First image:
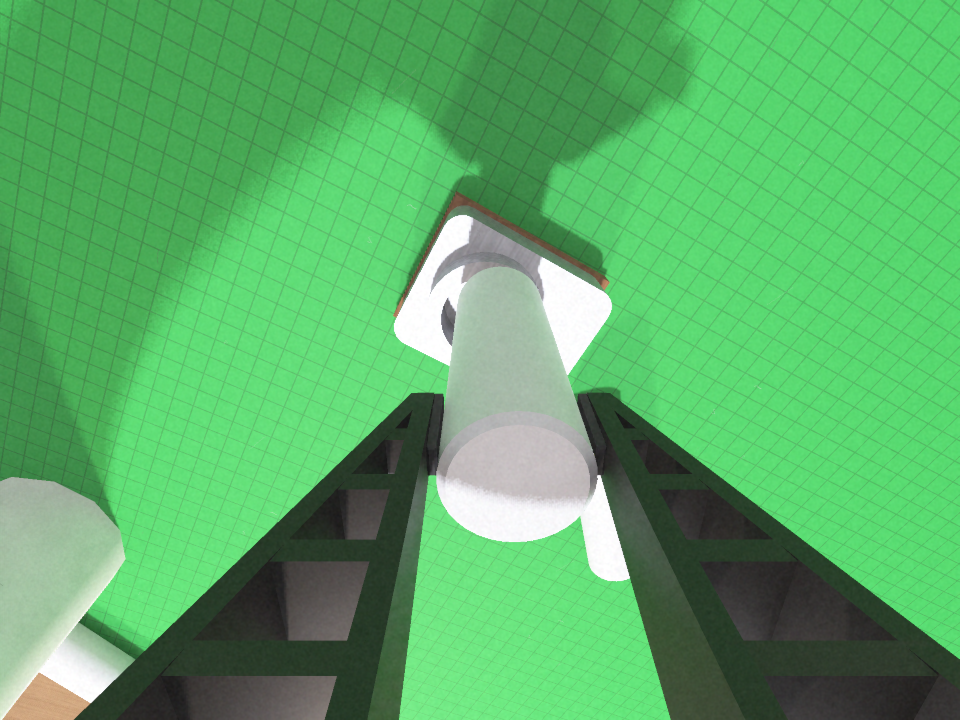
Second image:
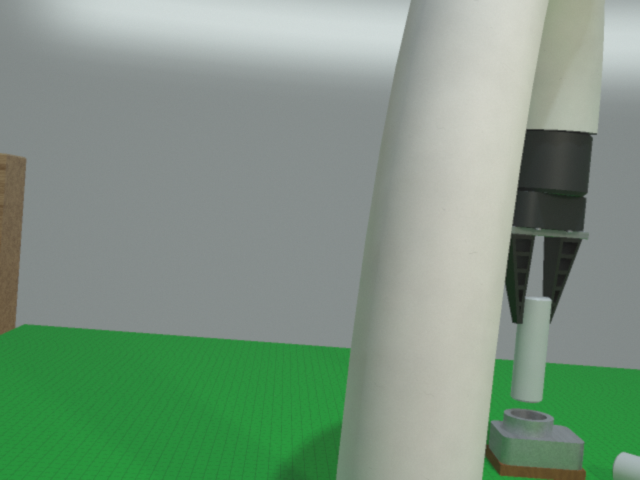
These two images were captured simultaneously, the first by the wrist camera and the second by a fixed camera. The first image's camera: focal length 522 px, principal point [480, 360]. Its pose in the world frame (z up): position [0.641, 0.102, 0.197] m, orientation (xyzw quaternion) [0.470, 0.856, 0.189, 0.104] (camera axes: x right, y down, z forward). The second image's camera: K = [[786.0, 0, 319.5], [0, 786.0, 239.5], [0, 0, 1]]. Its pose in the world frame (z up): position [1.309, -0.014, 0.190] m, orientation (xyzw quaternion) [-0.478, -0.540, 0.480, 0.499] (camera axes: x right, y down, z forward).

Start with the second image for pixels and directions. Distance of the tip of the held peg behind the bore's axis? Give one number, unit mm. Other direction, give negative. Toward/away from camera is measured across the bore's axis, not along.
8.7
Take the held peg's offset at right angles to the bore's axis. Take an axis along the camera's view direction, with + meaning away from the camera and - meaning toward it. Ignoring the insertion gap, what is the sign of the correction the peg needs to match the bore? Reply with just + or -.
-
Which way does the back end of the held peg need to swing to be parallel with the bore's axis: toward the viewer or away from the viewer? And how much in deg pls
0 degrees
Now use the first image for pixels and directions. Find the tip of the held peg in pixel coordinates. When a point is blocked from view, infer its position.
[499, 306]
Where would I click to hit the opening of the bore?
[484, 320]
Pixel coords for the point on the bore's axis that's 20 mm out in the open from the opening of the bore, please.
[485, 345]
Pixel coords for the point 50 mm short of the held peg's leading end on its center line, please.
[507, 386]
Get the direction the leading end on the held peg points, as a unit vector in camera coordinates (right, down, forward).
[0.00, -0.42, 0.91]
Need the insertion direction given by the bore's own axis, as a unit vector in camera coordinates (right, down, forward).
[0.00, -0.42, 0.91]
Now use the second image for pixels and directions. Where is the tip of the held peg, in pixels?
[526, 399]
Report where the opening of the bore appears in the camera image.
[528, 415]
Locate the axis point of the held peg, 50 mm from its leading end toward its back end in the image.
[531, 337]
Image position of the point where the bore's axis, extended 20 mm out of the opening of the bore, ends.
[531, 389]
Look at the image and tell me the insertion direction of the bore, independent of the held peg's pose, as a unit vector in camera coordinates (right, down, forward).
[-0.08, 1.00, 0.04]
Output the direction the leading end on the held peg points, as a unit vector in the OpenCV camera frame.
[-0.08, 1.00, 0.04]
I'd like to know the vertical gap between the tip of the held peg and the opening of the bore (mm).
10.2 mm
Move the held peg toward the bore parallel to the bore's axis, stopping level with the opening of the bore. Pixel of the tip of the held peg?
[524, 411]
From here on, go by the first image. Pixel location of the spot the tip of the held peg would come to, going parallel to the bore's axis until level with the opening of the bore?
[498, 295]
